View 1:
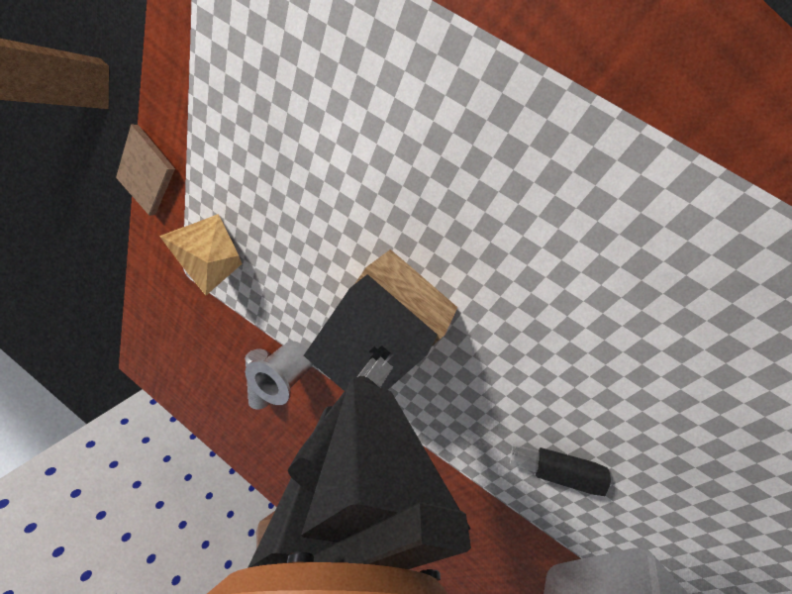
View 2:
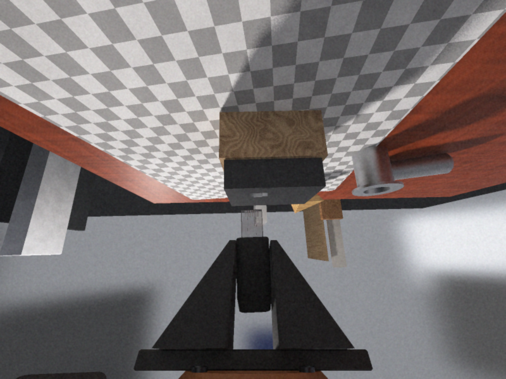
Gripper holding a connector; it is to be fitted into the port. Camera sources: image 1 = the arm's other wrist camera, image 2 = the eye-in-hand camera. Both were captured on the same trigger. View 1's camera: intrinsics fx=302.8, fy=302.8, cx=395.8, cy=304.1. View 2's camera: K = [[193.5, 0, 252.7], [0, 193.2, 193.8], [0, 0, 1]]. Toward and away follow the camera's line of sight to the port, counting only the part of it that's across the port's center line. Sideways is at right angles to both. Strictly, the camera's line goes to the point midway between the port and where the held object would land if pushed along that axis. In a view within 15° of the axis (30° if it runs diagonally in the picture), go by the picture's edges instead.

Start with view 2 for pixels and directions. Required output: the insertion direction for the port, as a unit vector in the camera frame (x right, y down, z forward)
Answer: [-0.03, -0.96, 0.27]

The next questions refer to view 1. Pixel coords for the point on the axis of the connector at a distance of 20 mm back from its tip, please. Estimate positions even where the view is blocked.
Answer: (357, 402)

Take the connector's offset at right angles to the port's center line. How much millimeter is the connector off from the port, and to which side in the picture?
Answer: 3 mm to the right

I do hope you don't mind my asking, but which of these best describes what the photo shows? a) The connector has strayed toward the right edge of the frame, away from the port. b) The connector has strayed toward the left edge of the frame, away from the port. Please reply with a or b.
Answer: a

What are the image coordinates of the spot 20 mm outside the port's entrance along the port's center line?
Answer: (360, 385)

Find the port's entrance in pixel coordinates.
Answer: (380, 357)

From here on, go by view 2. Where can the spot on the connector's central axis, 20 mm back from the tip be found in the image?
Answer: (252, 247)

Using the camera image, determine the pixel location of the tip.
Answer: (251, 210)

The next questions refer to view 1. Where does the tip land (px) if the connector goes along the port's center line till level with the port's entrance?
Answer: (389, 355)

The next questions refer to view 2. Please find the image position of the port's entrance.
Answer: (258, 194)

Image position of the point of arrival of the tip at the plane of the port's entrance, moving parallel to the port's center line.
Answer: (250, 193)

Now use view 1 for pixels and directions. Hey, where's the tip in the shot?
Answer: (380, 368)

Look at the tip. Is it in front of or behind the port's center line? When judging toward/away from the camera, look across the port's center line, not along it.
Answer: In front

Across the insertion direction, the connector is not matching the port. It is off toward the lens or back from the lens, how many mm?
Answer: Toward the lens, 4 mm.

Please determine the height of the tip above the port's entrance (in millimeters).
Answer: 10

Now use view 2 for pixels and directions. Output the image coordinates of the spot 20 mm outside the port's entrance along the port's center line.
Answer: (259, 228)

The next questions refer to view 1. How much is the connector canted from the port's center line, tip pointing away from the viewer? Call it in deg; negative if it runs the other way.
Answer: 0

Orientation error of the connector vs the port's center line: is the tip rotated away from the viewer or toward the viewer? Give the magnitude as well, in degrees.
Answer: 0°
